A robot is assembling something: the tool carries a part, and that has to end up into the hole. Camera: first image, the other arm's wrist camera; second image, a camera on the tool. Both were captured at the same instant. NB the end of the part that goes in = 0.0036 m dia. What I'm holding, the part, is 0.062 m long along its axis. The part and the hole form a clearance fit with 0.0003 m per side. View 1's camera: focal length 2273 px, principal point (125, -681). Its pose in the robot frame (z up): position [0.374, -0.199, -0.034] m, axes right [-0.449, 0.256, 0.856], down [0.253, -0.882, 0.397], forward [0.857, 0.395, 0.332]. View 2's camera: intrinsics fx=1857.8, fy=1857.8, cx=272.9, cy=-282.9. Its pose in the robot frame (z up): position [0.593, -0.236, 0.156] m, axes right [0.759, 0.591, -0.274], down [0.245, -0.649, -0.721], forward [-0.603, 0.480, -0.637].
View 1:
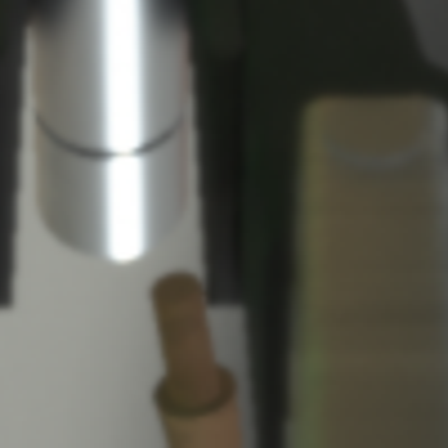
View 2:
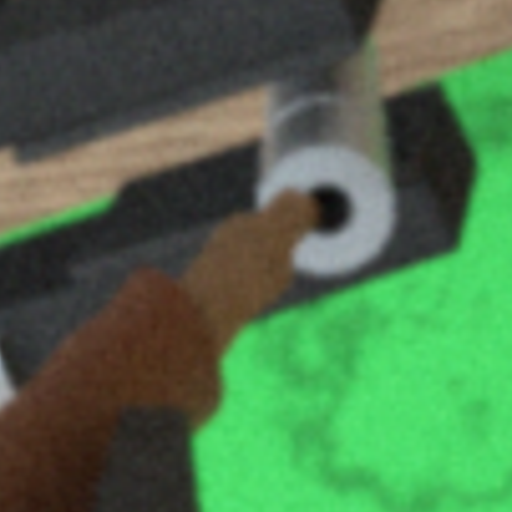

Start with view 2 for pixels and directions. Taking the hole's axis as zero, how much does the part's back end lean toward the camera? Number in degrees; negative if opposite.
2
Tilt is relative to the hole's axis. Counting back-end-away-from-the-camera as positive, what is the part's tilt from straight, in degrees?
-2 degrees
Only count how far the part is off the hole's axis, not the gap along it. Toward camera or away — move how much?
4 mm away from the camera.
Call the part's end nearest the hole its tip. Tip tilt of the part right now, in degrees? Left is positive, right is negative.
-19°
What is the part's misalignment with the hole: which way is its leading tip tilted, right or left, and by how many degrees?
Right, 19 degrees
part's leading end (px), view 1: (175, 286)
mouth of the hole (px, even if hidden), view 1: (111, 195)
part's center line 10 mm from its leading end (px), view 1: (199, 413)
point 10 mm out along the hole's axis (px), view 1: (113, 296)
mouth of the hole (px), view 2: (326, 210)
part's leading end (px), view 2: (294, 211)
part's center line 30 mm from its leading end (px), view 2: (110, 415)
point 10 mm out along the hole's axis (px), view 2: (327, 271)
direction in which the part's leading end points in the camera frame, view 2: [0.35, -0.13, 0.93]
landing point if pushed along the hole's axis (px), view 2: (295, 163)
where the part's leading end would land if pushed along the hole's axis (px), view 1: (175, 201)
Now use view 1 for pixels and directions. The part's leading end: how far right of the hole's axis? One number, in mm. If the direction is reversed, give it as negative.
4
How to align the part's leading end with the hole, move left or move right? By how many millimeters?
left, 4 mm
